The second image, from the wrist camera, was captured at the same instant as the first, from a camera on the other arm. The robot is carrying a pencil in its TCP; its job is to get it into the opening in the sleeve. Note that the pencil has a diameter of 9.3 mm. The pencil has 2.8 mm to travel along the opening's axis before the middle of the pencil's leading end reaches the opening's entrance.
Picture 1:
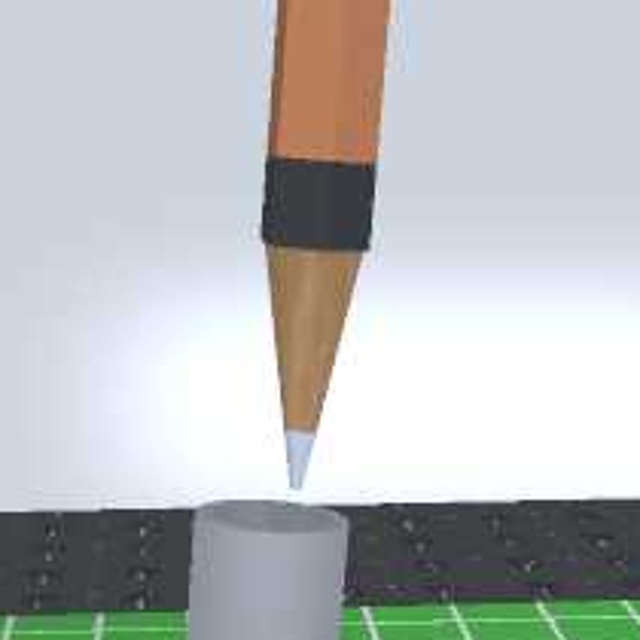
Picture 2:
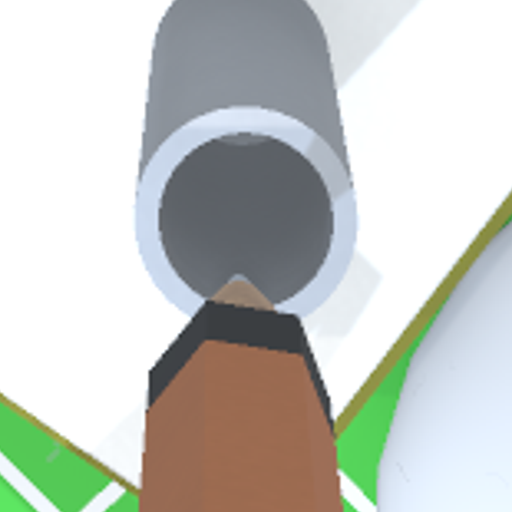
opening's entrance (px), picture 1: [272, 515]
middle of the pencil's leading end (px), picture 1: [295, 488]
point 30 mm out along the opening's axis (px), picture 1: [299, 151]
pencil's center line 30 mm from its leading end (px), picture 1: [324, 117]
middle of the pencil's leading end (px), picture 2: [238, 282]
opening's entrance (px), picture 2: [246, 222]
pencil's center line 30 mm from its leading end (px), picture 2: [241, 449]
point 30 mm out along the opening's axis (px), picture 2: [251, 376]
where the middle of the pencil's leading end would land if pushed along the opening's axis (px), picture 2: [237, 269]
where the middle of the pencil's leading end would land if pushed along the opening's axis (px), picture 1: [293, 522]

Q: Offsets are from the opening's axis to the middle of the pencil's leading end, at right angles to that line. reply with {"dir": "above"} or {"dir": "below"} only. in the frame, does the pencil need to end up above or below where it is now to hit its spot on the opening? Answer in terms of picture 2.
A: {"dir": "above"}

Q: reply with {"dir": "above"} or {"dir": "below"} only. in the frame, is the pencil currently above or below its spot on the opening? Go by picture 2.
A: {"dir": "below"}

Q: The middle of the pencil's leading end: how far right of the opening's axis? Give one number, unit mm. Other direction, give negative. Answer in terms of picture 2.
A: -0.6

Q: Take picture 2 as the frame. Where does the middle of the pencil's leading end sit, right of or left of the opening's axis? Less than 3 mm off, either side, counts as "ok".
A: ok

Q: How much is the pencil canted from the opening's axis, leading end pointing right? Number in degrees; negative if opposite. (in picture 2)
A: 0.0
